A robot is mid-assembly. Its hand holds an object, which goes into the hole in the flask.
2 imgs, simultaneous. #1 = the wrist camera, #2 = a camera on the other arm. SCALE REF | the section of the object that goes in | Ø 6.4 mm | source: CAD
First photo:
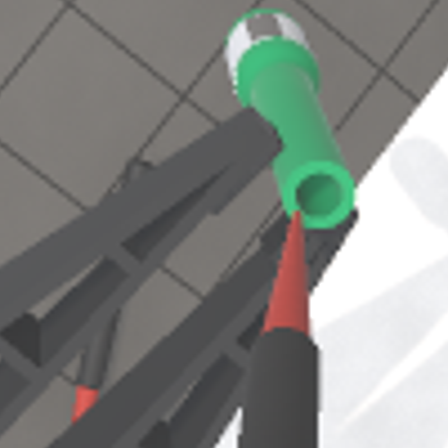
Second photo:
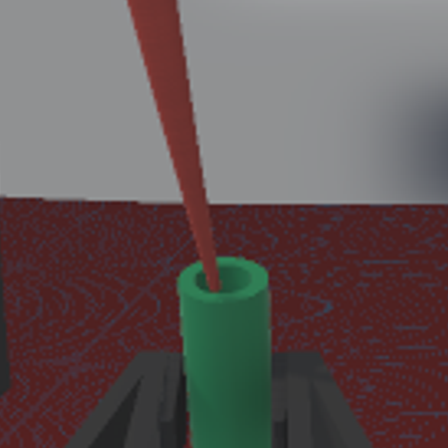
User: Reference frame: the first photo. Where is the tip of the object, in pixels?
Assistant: (297, 214)
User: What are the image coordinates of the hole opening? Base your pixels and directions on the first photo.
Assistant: (319, 195)
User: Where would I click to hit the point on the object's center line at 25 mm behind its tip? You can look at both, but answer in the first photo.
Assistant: (291, 280)
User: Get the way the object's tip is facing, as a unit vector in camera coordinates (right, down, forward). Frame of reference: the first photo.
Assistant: [-0.03, -0.18, 0.98]
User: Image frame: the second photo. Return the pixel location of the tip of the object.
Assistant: (215, 288)
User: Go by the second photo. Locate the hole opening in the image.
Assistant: (223, 279)
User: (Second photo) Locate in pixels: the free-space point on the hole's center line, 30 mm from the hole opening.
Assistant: (210, 33)
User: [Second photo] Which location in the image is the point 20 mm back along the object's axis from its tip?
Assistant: (180, 133)
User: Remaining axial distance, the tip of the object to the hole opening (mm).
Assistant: 1.1 mm
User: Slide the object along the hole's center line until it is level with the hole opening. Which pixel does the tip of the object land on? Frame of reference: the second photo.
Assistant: (216, 296)
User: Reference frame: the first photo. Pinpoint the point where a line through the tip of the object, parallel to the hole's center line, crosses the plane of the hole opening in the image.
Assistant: (296, 212)
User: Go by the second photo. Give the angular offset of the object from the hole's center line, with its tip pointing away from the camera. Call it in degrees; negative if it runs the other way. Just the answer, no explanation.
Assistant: 4
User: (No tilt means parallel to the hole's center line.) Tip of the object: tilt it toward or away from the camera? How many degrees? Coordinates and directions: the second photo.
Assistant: Toward, 4°
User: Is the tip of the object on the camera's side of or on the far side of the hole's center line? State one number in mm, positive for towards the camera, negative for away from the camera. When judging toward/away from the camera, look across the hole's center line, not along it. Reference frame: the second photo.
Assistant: 4.0
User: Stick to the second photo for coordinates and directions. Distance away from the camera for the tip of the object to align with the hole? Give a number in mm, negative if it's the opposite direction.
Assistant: 4.0
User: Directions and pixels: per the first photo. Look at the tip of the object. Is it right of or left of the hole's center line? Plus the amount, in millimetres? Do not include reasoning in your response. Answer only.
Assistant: 3.9 mm left
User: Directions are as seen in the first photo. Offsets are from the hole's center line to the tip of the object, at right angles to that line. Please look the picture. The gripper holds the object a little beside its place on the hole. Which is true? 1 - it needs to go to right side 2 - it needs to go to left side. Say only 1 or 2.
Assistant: 1
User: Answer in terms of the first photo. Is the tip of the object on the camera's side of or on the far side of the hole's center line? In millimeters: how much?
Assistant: 1.3 mm to the far side
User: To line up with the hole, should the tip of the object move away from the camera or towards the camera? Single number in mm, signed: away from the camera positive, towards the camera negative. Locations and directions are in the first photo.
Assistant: -1.3
